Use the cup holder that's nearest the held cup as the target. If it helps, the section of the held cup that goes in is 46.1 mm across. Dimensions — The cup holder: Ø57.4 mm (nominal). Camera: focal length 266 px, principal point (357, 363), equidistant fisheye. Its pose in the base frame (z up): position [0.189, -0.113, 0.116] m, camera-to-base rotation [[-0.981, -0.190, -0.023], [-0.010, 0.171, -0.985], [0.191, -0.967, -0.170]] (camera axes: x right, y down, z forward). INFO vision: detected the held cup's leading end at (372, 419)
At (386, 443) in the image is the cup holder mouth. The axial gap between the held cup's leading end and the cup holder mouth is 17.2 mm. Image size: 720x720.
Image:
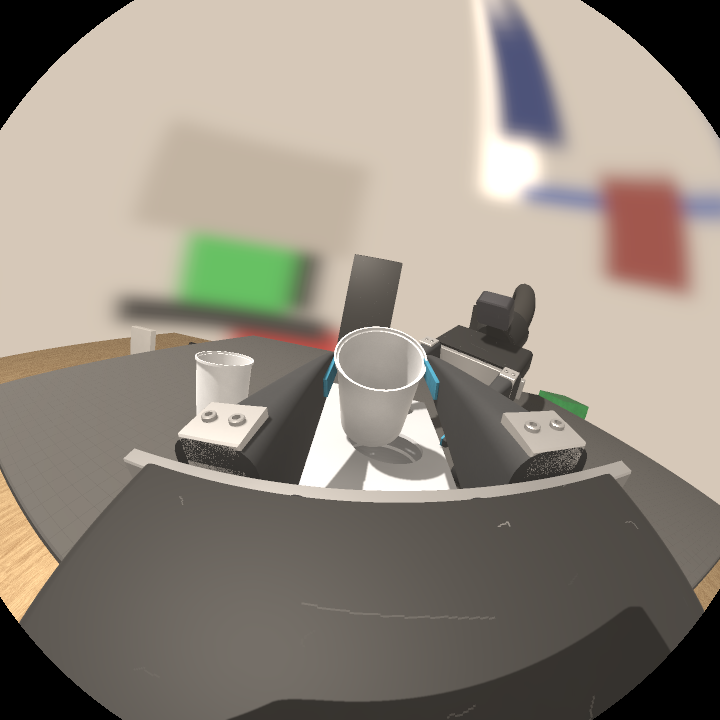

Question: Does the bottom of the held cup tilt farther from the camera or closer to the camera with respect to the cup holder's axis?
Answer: farther
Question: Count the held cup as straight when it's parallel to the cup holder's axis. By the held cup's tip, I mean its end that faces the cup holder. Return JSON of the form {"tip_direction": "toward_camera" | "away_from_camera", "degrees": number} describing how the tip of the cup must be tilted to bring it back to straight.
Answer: {"tip_direction": "toward_camera", "degrees": 36}
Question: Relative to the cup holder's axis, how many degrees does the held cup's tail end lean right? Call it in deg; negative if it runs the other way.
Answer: -1
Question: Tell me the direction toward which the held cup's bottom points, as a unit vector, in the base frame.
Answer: [-0.12, -0.57, -0.81]
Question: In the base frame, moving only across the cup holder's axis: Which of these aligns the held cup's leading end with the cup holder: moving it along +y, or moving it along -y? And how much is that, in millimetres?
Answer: 2 mm +y
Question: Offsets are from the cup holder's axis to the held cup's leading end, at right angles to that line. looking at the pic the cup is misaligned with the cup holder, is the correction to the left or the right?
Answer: to the right
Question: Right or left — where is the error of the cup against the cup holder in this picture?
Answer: Left
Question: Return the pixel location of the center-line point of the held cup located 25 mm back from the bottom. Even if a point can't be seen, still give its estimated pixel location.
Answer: (375, 398)
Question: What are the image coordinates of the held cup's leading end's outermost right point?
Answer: (402, 426)
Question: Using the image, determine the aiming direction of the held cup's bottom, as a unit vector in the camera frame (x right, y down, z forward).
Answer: [-0.04, 0.71, 0.70]
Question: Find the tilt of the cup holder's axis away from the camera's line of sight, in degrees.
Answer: 65
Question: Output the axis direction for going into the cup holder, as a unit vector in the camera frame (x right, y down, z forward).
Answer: [-0.19, 0.97, 0.17]
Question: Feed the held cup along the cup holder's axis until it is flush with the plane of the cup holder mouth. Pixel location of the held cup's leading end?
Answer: (367, 439)
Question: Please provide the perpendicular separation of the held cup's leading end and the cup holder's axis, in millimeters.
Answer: 15
